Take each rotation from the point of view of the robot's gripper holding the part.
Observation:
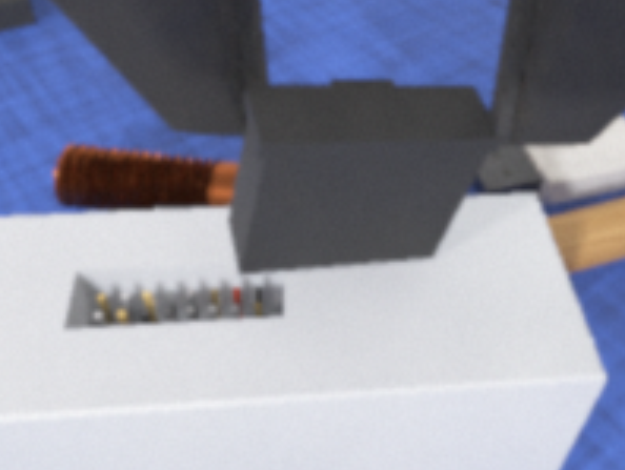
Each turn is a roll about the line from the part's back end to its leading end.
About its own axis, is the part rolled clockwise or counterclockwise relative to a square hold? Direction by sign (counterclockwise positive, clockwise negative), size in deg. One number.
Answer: +19
